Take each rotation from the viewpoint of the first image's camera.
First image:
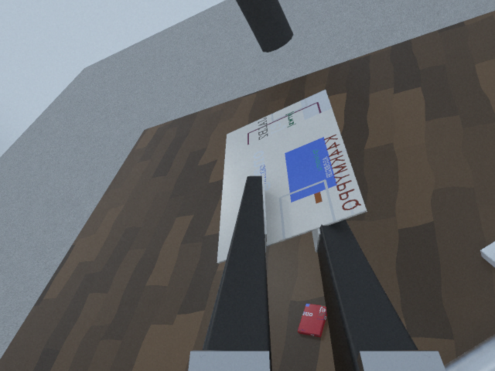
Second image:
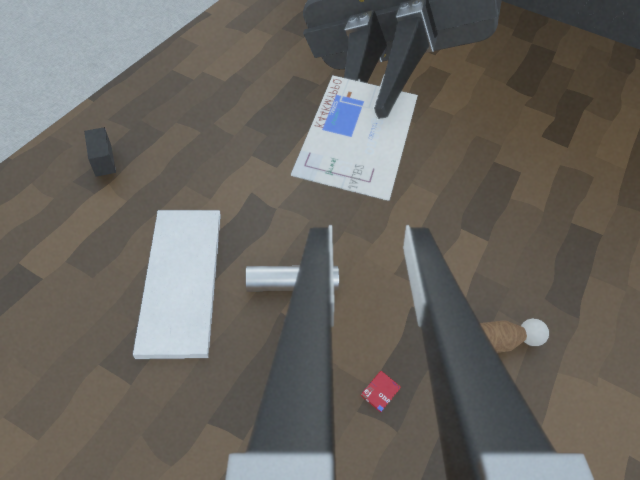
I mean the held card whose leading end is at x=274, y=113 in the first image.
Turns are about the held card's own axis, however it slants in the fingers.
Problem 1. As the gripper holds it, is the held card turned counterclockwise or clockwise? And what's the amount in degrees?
Counterclockwise, 27.5°

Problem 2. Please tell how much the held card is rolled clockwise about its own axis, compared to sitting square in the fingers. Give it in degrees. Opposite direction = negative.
-27.5
